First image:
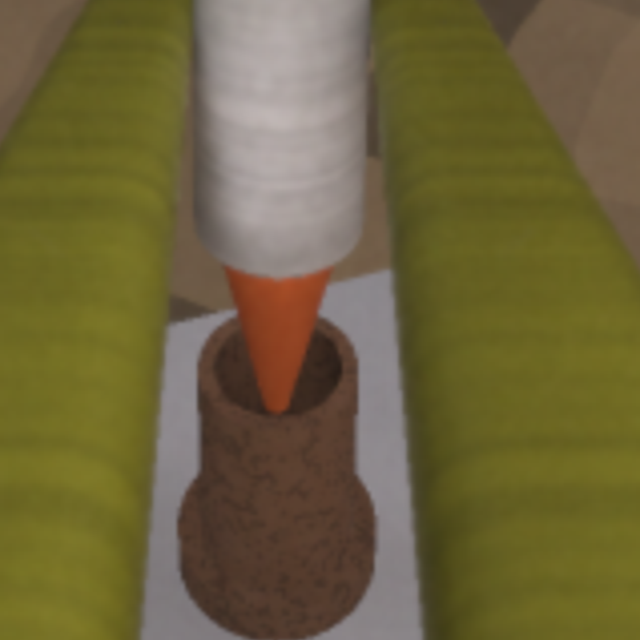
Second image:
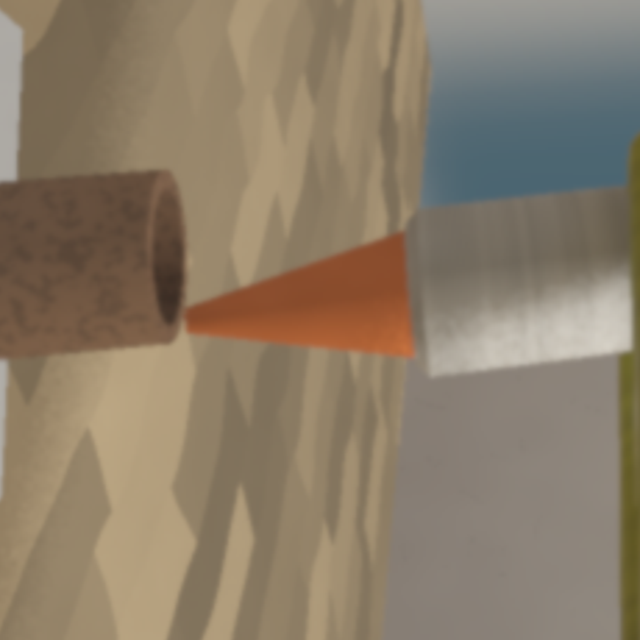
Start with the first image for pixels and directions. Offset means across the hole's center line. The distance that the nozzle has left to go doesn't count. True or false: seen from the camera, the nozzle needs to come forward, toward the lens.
False
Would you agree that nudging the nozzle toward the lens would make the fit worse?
Yes
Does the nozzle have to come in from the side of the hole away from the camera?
No
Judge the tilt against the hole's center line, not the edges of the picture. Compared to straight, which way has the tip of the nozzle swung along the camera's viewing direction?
Toward the camera
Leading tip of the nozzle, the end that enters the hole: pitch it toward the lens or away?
Away
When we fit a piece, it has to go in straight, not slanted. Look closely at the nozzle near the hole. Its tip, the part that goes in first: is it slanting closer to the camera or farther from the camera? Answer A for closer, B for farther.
A
